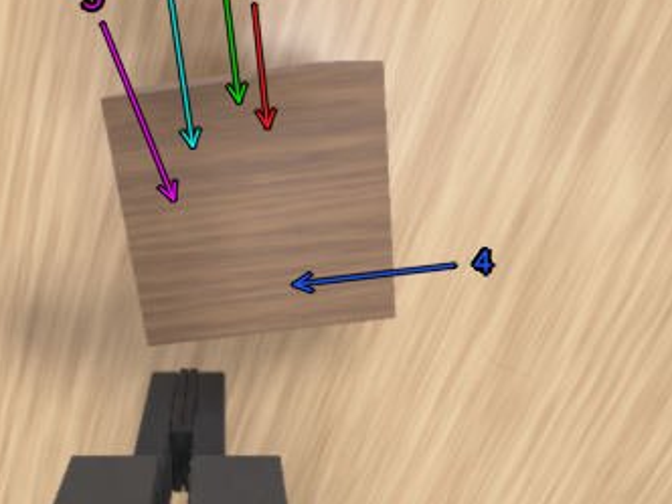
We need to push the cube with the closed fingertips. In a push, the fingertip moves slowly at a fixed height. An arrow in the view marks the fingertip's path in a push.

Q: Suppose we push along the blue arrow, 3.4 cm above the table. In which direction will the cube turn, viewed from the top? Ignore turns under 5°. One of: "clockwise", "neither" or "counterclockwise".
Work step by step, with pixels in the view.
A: The push goes from (454, 265) to (294, 284).
In the view, it goes mostly left.
The center of mass is at (249, 182). Projected to the push's height, it's at (250, 189).
The push's line passes below the center of mass.
Pushing left, below the center of mass, turns it clockwise.
Answer: clockwise
